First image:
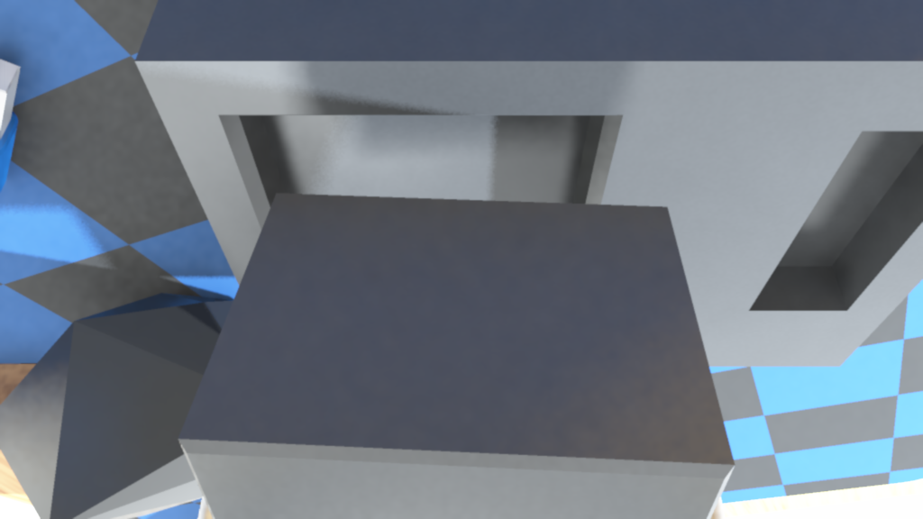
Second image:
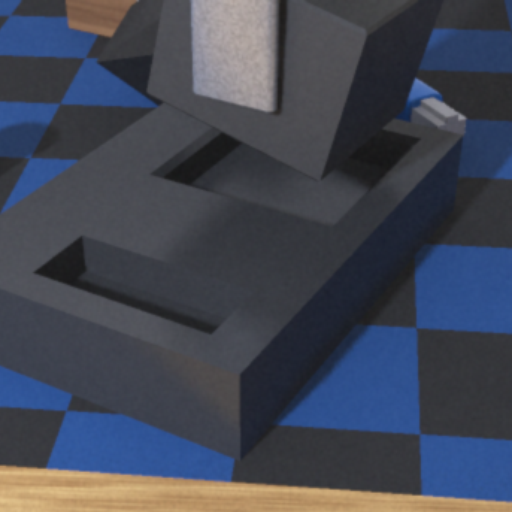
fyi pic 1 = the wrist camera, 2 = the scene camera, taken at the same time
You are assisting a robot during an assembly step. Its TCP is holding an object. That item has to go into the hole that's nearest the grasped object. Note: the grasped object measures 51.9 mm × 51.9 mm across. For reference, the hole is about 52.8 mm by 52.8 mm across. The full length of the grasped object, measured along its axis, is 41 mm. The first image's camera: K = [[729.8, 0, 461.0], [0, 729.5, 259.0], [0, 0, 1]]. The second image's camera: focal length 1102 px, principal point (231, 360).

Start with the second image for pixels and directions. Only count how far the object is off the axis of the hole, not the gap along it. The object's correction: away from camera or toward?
Away from the camera.
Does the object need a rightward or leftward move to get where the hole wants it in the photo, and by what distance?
Rightward, 2.8 mm
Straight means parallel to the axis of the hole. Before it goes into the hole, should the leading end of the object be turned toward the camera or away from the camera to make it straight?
toward
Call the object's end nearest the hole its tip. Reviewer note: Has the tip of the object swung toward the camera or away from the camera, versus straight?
The tip has swung 4° away from the camera.
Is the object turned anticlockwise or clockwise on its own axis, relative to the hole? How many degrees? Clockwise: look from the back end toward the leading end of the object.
0°
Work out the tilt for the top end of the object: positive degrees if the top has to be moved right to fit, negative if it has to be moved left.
-13°
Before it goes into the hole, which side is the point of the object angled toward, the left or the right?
It's angled toward the left.
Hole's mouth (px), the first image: (428, 235)
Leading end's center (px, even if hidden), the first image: (468, 328)
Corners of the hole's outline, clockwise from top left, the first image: (236, 125), (606, 125), (563, 313), (302, 313)
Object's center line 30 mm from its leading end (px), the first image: (457, 502)
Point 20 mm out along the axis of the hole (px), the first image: (424, 338)
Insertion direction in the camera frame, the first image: [0.00, -0.82, 0.57]
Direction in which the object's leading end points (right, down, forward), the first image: [0.05, -0.67, 0.74]
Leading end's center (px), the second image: (279, 104)
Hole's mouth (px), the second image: (288, 156)
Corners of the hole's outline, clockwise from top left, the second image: (159, 173), (254, 101), (412, 139), (330, 221)
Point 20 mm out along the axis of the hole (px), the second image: (290, 89)
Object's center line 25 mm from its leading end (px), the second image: (303, 18)
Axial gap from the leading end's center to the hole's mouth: 18.4 mm
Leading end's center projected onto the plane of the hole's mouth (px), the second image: (278, 166)
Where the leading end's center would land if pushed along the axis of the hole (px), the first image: (467, 234)
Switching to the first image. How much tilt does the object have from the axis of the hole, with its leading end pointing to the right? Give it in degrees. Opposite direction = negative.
3
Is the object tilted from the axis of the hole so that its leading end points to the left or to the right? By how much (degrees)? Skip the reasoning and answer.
Right, 3°
